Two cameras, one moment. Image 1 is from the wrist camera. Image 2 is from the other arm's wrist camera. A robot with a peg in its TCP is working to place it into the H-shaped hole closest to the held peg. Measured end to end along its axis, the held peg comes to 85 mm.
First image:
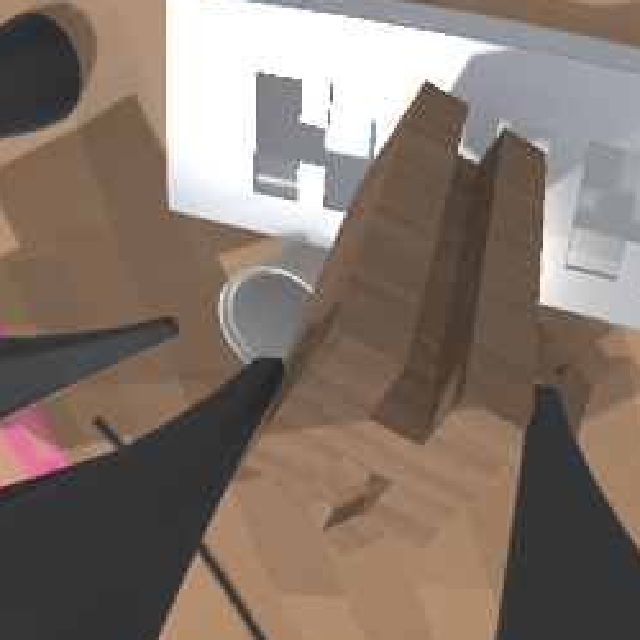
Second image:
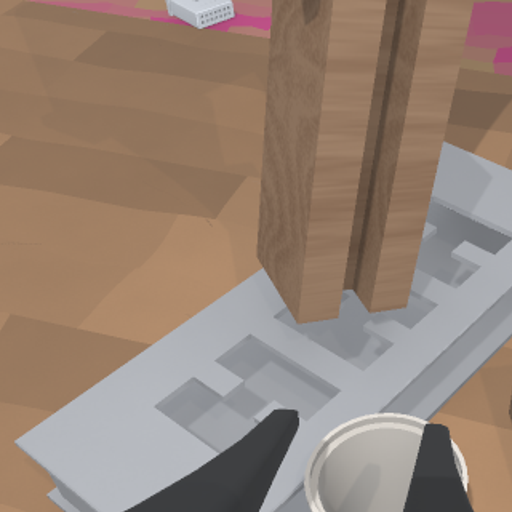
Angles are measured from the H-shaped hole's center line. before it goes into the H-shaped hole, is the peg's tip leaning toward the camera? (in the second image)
yes

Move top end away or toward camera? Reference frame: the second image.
toward

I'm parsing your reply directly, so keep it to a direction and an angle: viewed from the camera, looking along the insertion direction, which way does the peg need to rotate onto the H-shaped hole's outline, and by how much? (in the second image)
counterclockwise 25°

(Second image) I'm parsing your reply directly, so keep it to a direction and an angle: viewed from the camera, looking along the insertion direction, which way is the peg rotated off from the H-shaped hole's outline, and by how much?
clockwise 25°

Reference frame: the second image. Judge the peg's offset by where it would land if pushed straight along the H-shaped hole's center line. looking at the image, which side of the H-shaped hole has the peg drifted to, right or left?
left

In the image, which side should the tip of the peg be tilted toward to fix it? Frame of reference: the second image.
Right

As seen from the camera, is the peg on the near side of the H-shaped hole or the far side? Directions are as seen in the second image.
far

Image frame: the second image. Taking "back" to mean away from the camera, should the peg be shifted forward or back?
forward

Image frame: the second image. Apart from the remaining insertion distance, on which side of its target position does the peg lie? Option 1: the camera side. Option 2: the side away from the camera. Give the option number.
2

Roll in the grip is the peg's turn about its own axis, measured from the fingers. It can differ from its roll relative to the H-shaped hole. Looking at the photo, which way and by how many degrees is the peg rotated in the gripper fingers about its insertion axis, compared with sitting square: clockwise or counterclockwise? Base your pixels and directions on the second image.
clockwise, 30°

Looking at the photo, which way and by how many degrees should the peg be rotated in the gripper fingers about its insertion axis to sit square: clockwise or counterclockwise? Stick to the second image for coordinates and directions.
counterclockwise, 30°

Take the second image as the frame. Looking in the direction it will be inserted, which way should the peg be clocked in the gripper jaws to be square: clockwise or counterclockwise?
Counterclockwise
